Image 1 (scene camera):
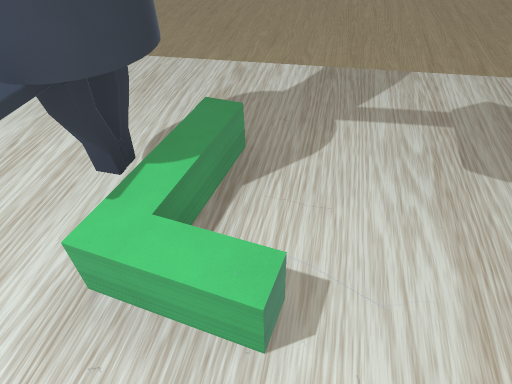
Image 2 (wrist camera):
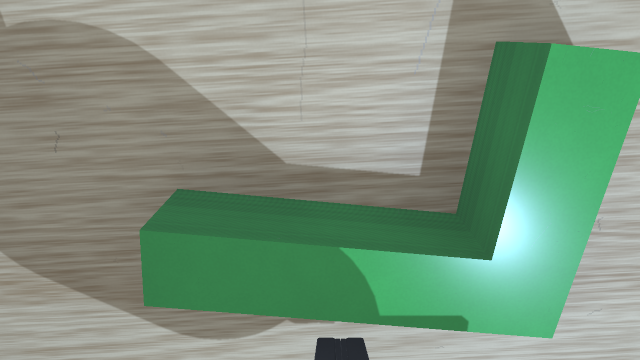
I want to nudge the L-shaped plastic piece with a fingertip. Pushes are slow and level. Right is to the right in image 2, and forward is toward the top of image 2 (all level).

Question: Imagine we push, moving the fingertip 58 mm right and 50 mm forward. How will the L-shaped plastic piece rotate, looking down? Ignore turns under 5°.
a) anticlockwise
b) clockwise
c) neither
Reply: a

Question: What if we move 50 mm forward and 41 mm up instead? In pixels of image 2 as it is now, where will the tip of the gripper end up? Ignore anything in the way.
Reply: (351, 321)
